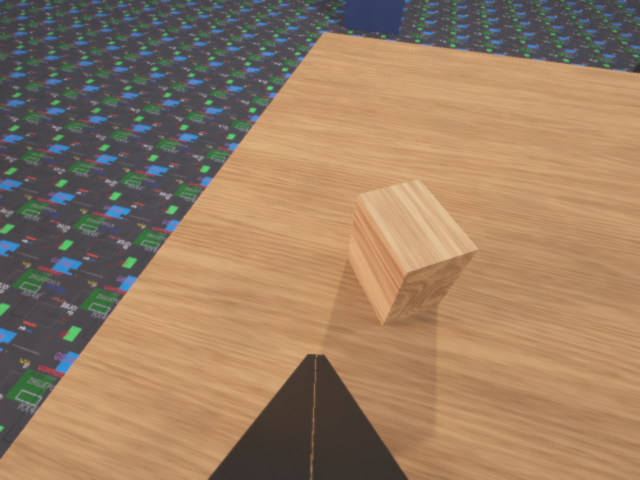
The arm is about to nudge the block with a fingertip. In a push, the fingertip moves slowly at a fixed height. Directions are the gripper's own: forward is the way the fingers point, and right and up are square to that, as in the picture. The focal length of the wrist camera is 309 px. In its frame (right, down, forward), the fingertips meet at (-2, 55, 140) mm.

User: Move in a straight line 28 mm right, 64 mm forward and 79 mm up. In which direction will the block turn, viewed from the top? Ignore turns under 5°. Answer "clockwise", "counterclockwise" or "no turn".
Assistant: clockwise

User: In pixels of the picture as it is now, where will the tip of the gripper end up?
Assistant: (365, 203)

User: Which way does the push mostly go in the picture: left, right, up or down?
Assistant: up

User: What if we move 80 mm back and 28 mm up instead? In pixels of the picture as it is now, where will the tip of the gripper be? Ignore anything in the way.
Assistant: (314, 390)

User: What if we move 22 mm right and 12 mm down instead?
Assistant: (362, 391)

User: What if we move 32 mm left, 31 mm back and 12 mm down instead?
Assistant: (221, 427)

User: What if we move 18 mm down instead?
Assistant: (314, 401)

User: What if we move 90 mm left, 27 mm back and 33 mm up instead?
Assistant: (69, 293)

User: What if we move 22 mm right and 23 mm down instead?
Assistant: (362, 415)

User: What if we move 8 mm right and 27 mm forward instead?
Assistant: (331, 341)
